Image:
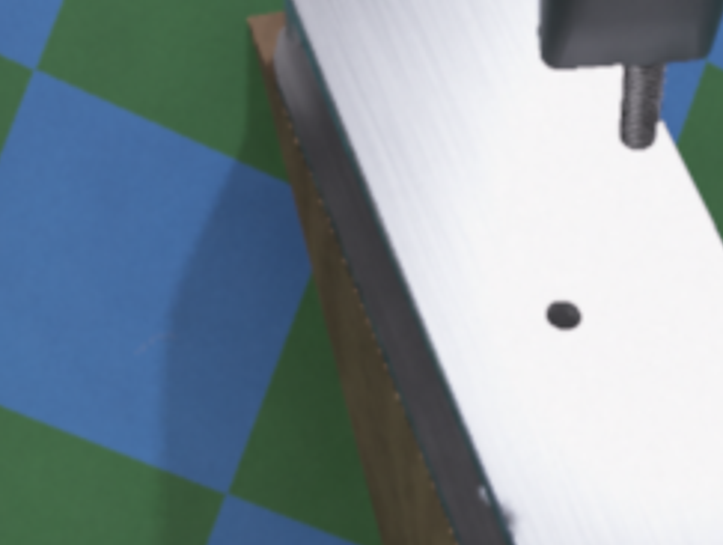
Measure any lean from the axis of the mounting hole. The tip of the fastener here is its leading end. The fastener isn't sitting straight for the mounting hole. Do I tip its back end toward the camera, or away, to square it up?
Away

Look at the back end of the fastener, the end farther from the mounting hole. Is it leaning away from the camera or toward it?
Toward it

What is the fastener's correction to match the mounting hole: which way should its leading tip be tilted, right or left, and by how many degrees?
Left, 6.1 degrees

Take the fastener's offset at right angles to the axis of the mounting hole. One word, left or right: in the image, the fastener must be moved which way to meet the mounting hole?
left

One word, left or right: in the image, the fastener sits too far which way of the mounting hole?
right

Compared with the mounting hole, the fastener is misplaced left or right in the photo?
Right
